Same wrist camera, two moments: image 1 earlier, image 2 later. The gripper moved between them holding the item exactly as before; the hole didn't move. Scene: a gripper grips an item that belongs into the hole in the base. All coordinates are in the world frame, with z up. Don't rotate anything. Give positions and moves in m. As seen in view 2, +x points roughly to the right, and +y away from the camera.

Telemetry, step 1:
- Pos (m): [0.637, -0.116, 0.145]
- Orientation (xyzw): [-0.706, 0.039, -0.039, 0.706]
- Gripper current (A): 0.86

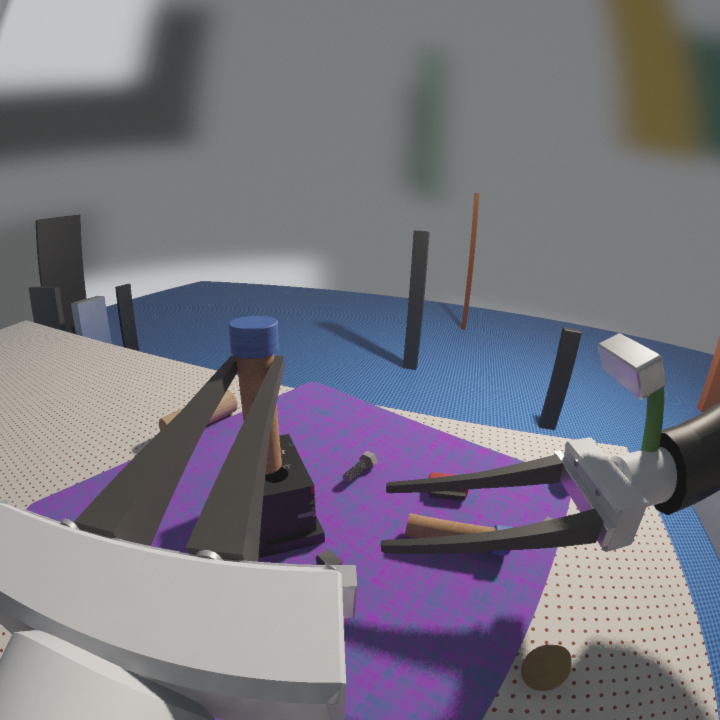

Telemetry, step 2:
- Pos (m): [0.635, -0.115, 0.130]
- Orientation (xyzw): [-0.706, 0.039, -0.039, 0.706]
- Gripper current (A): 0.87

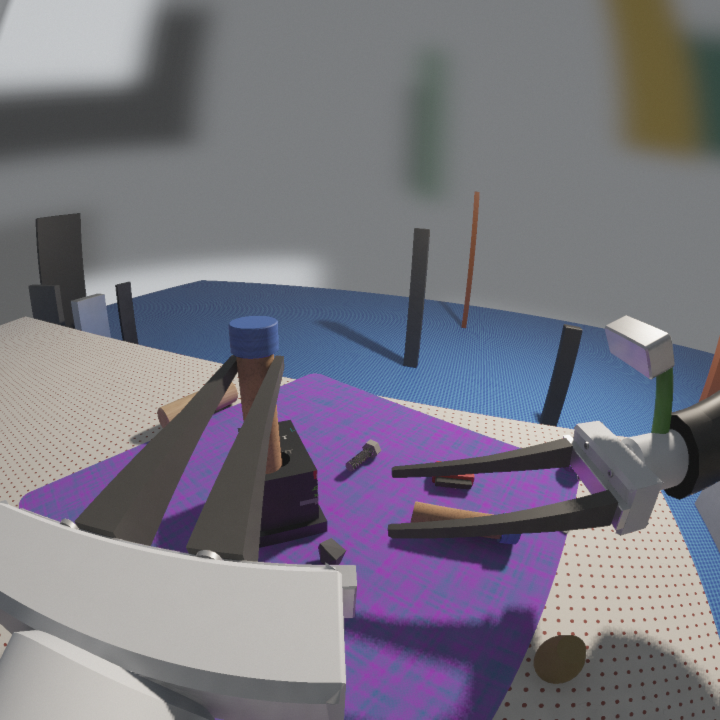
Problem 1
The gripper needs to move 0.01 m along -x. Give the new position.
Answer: [0.625, -0.115, 0.130]
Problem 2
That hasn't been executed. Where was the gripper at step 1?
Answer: [0.637, -0.116, 0.145]
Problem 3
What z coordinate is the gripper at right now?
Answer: 0.130
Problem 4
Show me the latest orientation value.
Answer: [-0.706, 0.039, -0.039, 0.706]
